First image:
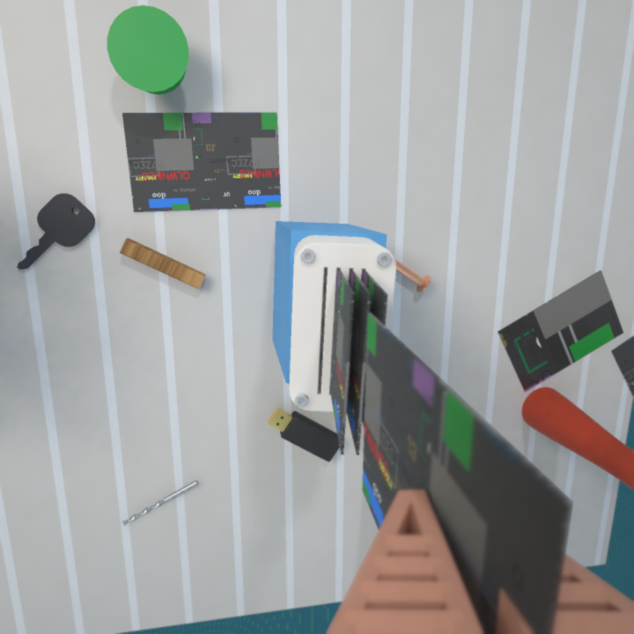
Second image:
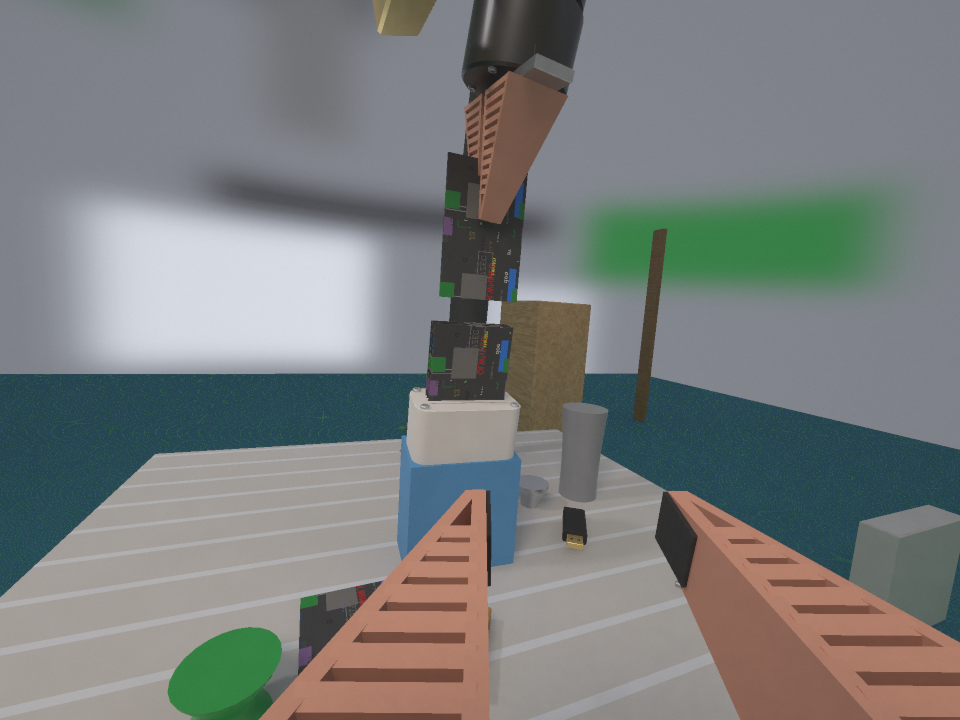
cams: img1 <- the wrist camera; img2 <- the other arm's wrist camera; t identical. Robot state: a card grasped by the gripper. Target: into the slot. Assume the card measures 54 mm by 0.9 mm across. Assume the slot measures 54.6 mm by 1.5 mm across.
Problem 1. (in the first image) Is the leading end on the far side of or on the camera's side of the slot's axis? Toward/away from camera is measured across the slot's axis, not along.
far side
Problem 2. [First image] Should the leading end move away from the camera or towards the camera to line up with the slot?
towards
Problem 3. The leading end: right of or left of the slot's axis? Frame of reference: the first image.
right
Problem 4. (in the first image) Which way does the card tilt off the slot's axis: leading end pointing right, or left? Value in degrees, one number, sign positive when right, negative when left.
-6
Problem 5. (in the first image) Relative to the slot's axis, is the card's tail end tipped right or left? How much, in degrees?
6° right
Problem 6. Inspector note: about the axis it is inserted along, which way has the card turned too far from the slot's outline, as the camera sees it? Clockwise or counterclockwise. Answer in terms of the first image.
counterclockwise
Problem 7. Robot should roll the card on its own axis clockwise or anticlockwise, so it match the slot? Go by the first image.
clockwise
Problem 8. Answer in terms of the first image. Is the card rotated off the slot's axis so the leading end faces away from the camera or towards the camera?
towards
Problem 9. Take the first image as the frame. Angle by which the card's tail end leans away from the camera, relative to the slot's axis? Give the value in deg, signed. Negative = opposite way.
+2
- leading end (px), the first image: (366, 405)
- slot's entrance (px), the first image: (322, 332)
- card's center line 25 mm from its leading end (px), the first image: (391, 448)
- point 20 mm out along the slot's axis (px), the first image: (325, 347)
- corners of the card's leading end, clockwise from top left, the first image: (367, 318), (370, 317), (365, 485), (362, 485)
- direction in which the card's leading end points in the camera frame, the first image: [-0.15, -0.24, 0.96]
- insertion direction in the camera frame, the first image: [-0.04, -0.24, 0.97]
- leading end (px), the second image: (479, 299)
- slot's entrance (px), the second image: (469, 402)
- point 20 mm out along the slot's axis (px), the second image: (472, 374)
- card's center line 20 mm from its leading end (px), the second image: (481, 268)
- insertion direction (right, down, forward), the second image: [-0.11, 0.97, 0.24]
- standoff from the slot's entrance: 68.2 mm
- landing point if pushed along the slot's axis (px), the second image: (468, 397)
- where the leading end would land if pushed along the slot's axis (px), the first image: (343, 338)
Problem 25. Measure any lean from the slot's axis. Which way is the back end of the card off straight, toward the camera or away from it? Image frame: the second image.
Away from the camera, by 6°.
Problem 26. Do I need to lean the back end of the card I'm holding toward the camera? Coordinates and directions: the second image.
Yes.
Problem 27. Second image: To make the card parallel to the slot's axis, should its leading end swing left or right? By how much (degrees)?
2° left
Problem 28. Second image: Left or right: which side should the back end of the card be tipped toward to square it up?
Right
